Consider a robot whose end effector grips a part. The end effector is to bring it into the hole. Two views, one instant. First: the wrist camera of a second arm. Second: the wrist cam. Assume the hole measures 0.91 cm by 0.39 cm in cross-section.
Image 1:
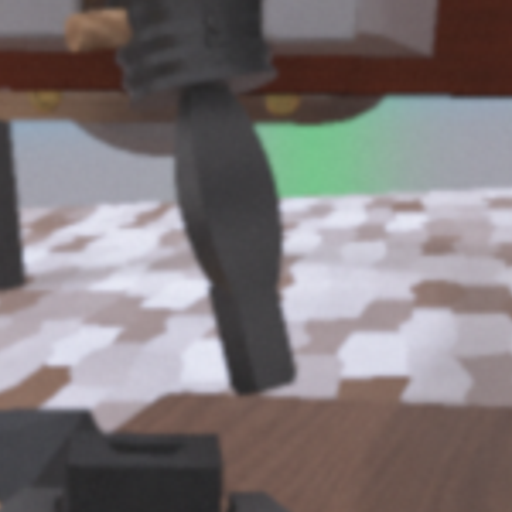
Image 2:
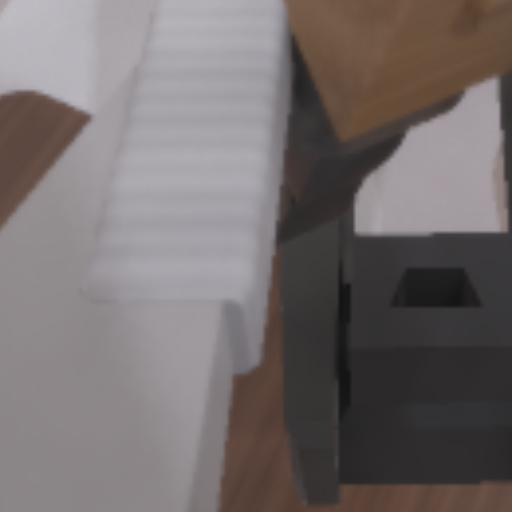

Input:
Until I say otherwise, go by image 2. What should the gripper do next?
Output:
Tilt the part's tail end 13.7° left and 14.7° away from the camera, pivoting on its tip. Turn it 29.0° clockwise, as seen from its tail end. Move the part 12.8 mm right and 3.2 mm toward the camera. Then push it straight in.
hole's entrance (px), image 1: (145, 448)
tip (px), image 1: (271, 389)
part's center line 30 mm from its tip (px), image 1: (205, 99)
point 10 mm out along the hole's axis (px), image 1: (147, 359)
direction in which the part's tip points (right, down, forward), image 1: [0.24, 0.96, 0.14]
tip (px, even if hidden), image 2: (299, 219)
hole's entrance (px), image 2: (435, 287)
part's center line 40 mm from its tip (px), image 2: (401, 20)
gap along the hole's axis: 7.6 mm
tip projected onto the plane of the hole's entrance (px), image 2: (303, 266)
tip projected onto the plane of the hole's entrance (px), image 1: (267, 457)
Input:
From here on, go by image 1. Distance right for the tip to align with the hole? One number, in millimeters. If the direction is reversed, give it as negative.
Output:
-13.1
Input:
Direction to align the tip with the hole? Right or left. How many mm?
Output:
left, 13.1 mm
